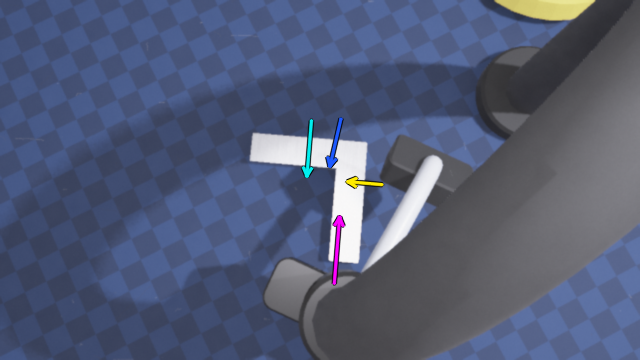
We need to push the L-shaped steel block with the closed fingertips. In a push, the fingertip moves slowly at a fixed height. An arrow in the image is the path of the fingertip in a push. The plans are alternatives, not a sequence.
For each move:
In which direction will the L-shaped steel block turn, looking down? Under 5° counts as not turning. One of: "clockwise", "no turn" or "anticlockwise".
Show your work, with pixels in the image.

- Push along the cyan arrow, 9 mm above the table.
Center of mass: (325, 180)
Path: (311, 120) to (306, 176)
Looking along the push, its line passes 17 mm right of the center of mass.
Pushing on the right turns it counterclockwise.
Answer: anticlockwise

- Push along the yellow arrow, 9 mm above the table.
Center of mass: (325, 180)
Path: (381, 184) to (347, 181)
The line of the push goes through the center of mass.
That leaves almost no lever to turn it.
Answer: no turn
